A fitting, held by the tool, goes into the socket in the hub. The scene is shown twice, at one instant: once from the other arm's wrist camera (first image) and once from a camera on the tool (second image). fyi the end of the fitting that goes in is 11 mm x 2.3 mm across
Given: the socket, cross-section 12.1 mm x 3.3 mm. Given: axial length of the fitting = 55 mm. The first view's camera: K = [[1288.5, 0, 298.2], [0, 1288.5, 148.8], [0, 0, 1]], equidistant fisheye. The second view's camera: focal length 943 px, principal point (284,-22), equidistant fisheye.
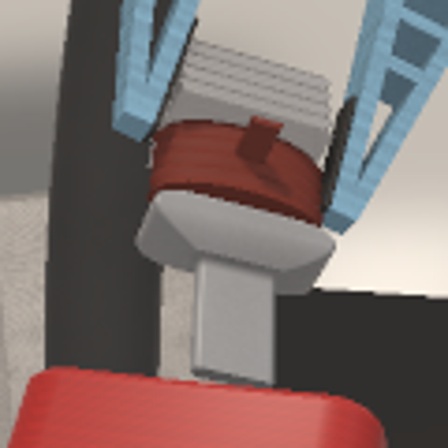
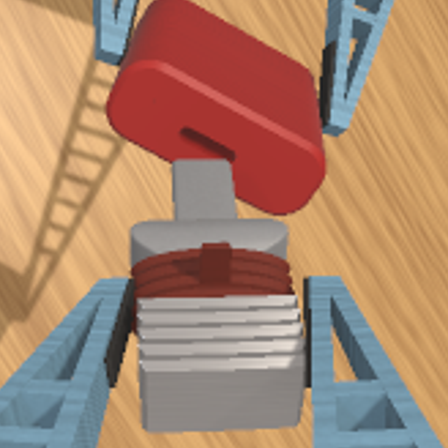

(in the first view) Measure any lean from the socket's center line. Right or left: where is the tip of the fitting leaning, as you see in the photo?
right
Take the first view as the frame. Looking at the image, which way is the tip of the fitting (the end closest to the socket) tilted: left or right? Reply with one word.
right
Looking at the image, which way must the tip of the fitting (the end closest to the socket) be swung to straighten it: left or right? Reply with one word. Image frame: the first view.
left
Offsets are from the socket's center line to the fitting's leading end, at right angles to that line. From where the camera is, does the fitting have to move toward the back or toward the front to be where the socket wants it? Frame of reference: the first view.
front
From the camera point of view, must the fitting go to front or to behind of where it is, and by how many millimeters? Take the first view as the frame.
To front, 1 mm
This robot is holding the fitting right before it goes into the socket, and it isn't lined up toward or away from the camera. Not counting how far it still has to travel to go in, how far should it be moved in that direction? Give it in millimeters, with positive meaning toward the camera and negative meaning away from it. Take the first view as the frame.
+1 mm
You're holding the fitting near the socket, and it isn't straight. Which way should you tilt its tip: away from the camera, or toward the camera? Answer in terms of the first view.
away
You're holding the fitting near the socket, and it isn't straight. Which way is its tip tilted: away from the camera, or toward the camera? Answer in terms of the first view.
toward
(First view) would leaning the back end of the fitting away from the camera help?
no
